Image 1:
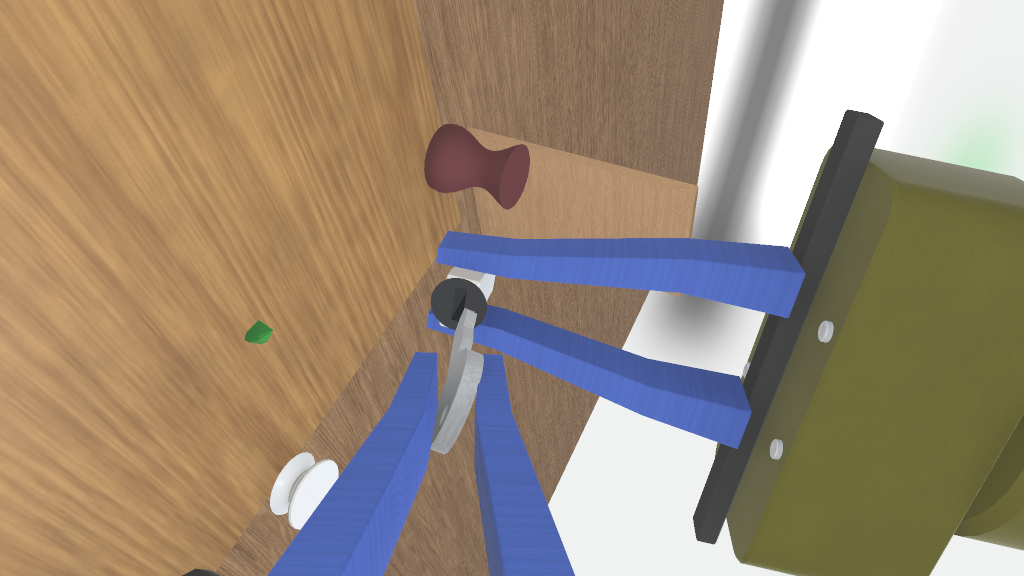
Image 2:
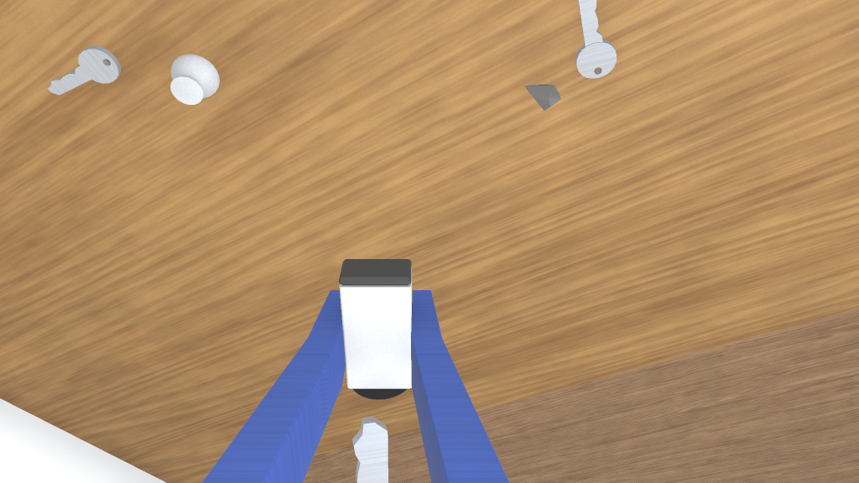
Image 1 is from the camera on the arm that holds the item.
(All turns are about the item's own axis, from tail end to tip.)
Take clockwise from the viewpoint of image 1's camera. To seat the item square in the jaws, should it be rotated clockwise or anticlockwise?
Anticlockwise

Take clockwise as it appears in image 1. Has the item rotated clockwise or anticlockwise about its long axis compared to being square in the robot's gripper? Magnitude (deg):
23° clockwise

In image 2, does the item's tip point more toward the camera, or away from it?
Toward

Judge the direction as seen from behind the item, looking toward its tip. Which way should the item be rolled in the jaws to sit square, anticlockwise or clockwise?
Anticlockwise

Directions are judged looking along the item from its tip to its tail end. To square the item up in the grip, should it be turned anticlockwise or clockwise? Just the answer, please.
Clockwise
